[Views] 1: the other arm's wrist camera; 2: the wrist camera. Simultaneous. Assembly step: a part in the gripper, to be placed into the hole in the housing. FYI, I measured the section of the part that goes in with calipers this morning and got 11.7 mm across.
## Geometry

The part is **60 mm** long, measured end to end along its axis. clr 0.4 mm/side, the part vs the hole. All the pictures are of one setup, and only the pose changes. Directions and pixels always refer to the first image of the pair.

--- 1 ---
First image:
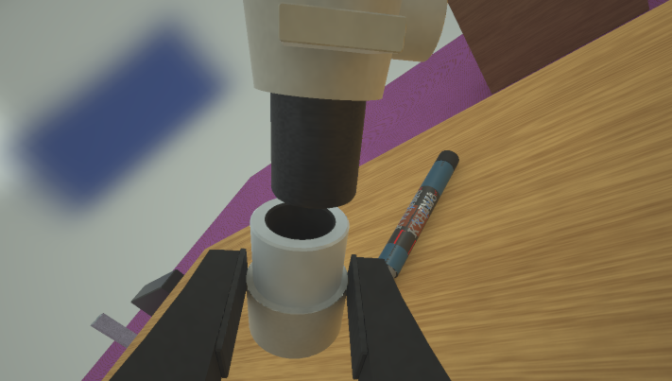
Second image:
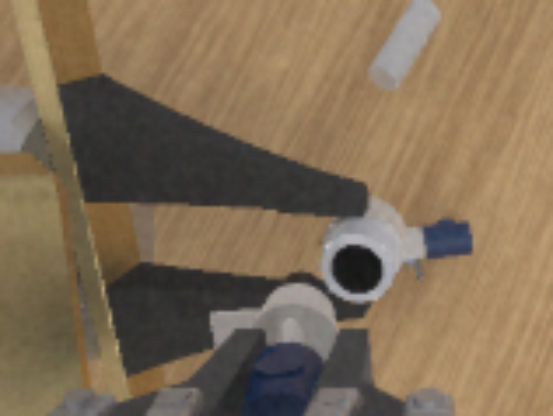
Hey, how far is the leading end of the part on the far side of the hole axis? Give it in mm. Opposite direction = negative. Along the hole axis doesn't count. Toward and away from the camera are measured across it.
-11.6
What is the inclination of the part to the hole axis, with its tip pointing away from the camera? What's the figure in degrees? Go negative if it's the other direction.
-7
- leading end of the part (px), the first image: (314, 192)
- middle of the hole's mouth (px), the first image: (300, 218)
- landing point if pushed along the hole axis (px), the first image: (309, 258)

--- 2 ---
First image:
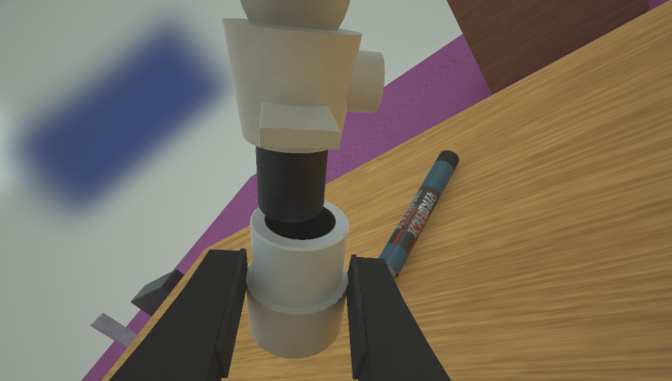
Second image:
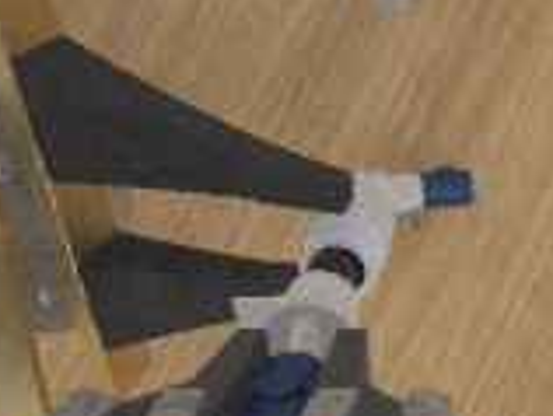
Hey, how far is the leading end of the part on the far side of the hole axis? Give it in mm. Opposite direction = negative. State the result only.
-0.5
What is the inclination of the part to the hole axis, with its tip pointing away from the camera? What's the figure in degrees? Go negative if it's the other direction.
0
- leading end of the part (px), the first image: (291, 205)
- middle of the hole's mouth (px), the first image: (300, 218)
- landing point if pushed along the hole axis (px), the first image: (291, 219)

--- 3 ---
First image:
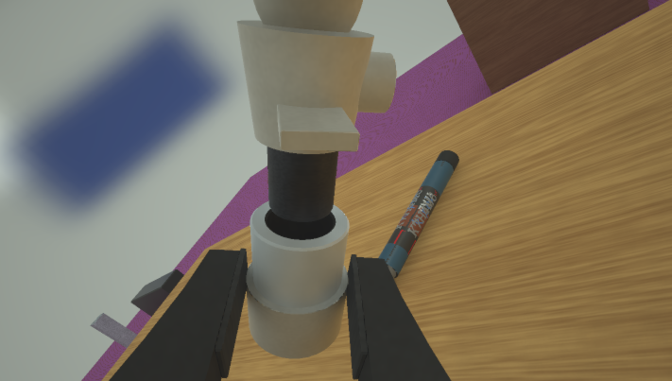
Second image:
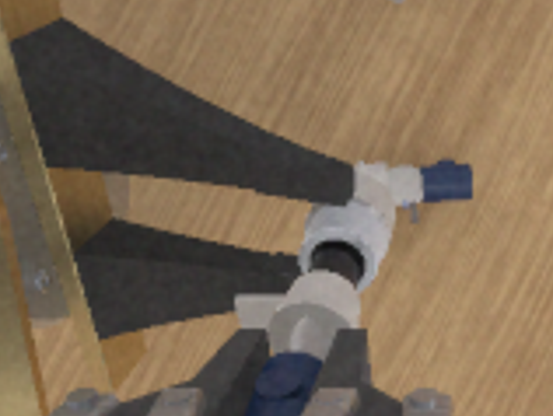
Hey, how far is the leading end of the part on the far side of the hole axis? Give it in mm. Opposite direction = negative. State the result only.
-0.1
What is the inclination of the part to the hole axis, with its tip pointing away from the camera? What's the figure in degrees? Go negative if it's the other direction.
0
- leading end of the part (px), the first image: (301, 205)
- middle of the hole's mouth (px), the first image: (300, 218)
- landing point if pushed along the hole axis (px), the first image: (300, 219)

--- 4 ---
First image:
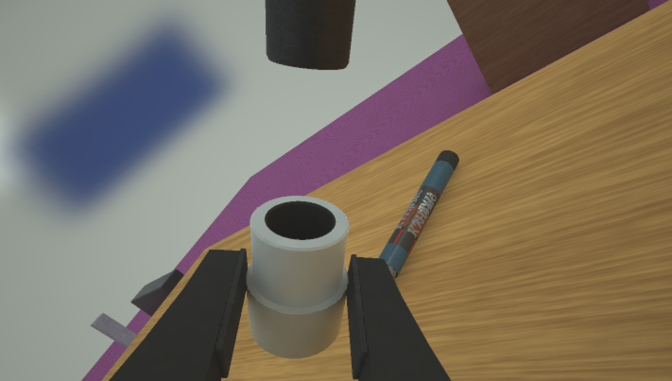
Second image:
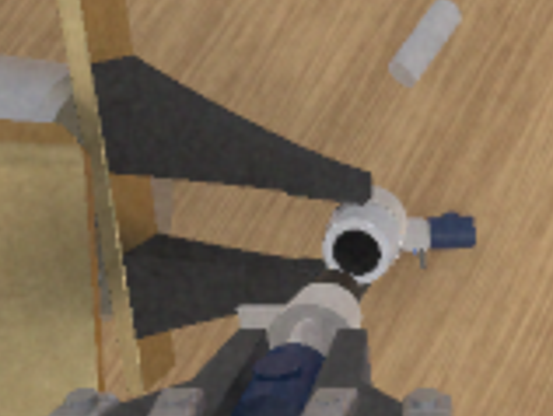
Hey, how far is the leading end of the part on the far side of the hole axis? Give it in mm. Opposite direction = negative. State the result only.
0.0
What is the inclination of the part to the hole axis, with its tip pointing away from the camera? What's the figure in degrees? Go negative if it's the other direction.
0
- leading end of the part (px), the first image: (308, 62)
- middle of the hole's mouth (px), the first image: (300, 218)
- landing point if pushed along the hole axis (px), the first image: (300, 218)
